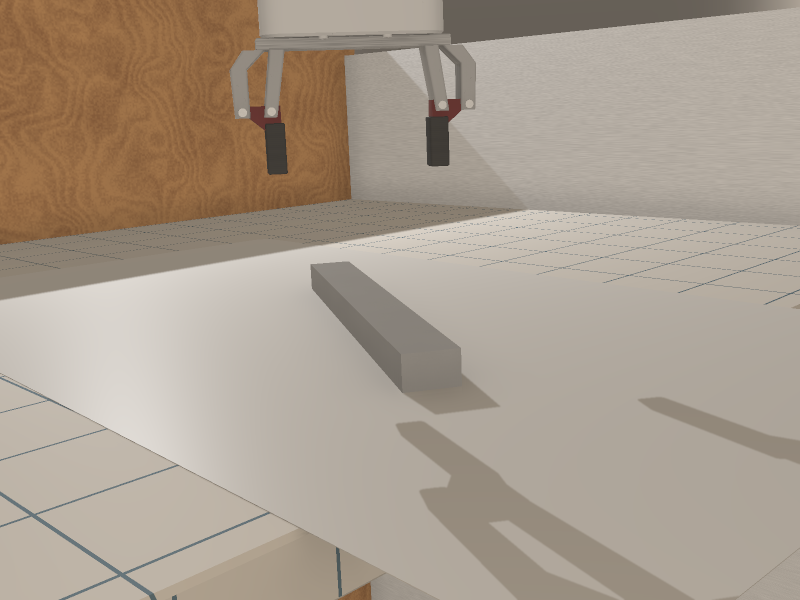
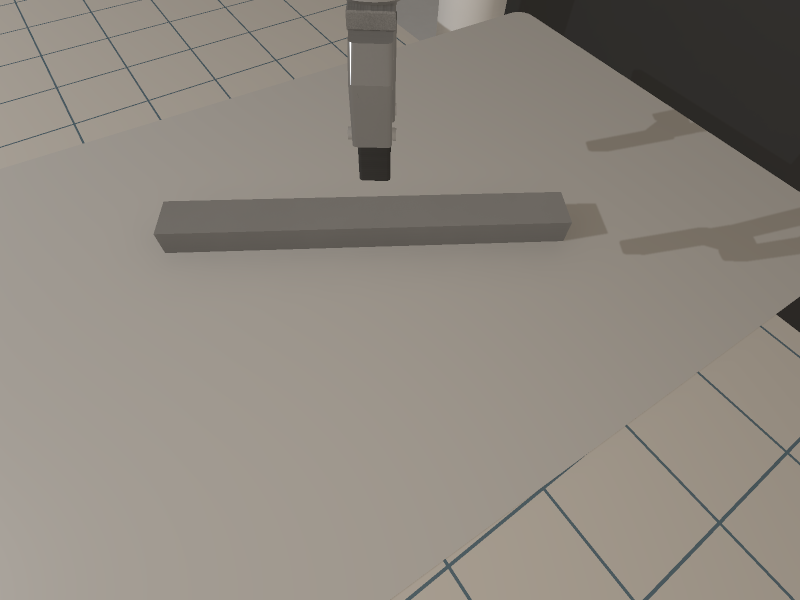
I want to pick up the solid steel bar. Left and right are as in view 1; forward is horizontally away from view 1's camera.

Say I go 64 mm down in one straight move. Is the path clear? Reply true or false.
true
